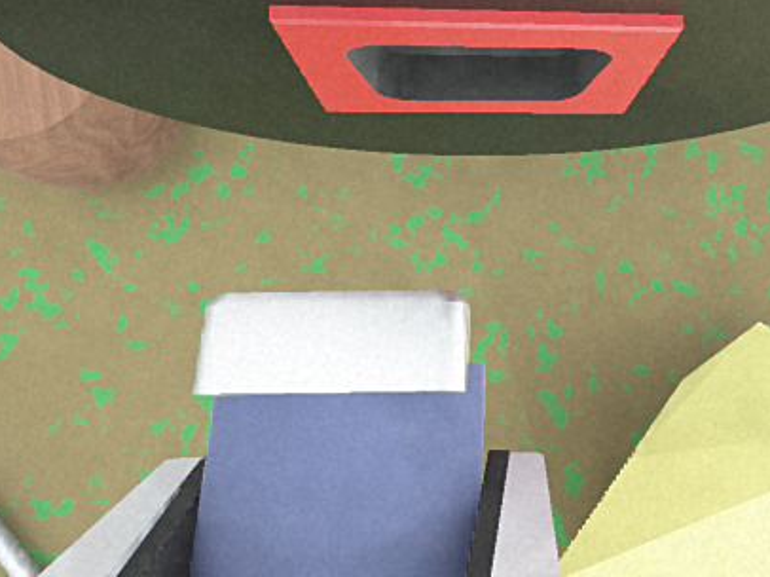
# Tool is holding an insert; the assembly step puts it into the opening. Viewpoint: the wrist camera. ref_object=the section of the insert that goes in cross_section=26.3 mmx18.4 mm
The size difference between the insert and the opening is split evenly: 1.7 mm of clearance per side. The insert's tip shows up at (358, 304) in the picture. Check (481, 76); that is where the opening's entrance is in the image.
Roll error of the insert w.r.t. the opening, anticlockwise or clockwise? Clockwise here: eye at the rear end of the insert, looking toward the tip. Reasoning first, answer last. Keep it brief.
Across its tip, its midline runs from (245, 306) to (471, 302)
Matched to the opening, that would run from (238, 303) to (473, 305)
So it's rolled about 10° anticlockwise
Answer: anticlockwise

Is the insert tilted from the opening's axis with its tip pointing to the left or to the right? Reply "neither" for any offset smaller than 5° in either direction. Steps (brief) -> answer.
Tip at (358, 304)
20 mm back along its center line: (340, 506)
If it were straight, that would be at (351, 503)
The difference has a component of 9.0 px to the left
At about 10.27 px/mm, that's 9.0 / 10.27 = 0.9 mm
Its rear end leans asin(0.9 / 20) = 3° that way, so its tip points to the right
Answer: neither

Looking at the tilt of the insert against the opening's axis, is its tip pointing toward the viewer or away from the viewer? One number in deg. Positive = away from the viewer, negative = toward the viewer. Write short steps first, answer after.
Tip at (358, 304)
20 mm back along its center line: (340, 506)
If it were straight, that would be at (351, 503)
The difference has a component of 4.2 px toward the viewer
At about 2.04 px/mm, that's 4.2 / 2.04 = 2.1 mm
Its rear end leans asin(2.1 / 20) = 6° that way, so its tip points away from the viewer
Answer: +6
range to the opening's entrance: 10.1 cm
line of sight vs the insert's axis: 82°
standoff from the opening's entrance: 26.4 mm
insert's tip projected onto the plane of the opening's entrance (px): (366, 72)
